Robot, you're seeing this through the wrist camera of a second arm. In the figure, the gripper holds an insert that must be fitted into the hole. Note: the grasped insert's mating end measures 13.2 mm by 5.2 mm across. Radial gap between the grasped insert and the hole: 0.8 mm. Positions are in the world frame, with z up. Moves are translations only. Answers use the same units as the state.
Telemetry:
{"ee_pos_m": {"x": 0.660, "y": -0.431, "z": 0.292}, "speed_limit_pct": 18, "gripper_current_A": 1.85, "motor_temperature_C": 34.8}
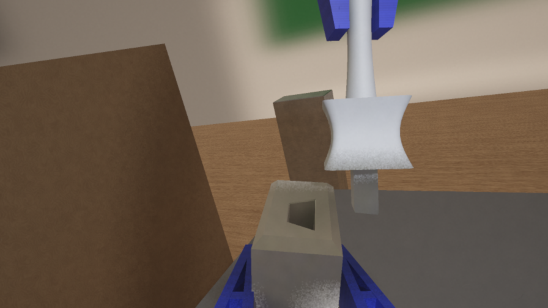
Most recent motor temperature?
34.8 C
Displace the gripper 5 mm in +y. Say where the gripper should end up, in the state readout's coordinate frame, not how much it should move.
{"x": 0.660, "y": -0.426, "z": 0.292}
